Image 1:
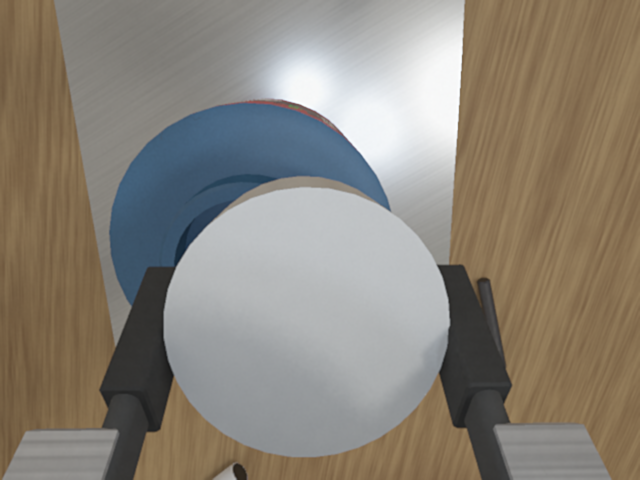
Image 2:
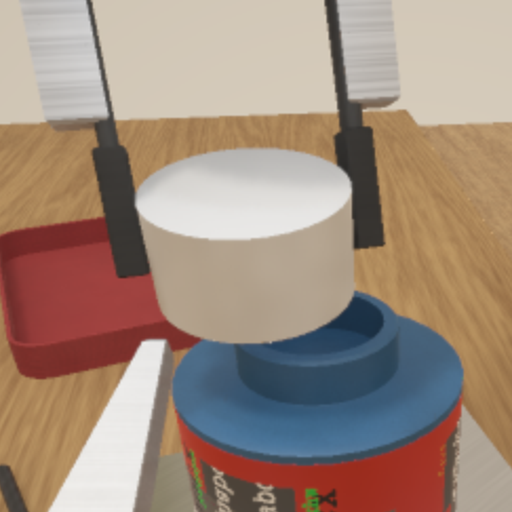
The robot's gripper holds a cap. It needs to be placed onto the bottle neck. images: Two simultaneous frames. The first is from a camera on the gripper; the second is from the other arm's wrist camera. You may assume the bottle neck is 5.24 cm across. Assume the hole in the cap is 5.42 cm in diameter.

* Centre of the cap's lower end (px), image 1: (304,284)
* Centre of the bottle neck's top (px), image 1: (247,270)
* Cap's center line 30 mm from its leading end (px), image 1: (308,328)
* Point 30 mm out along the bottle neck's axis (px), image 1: (231,317)
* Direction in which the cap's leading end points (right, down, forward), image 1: [-0.04, -0.19, 0.98]
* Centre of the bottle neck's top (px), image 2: (316,321)
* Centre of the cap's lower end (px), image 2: (258,288)
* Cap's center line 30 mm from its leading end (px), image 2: (245,192)
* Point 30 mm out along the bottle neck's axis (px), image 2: (309,229)
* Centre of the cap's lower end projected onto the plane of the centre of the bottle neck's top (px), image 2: (262,330)
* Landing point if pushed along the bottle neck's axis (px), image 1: (304,265)
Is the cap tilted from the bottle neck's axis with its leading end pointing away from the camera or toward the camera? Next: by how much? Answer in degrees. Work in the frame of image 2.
Away, 6.2 deg
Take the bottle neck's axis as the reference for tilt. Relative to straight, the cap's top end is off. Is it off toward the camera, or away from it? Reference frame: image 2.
toward
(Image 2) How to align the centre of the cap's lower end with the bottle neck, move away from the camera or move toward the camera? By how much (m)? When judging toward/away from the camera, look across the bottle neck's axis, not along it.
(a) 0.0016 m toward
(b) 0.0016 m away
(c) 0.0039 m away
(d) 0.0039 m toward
c
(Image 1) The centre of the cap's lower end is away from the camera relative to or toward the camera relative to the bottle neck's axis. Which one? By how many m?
Toward, 0.0043 m
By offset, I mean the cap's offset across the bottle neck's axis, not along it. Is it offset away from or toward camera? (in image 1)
Toward
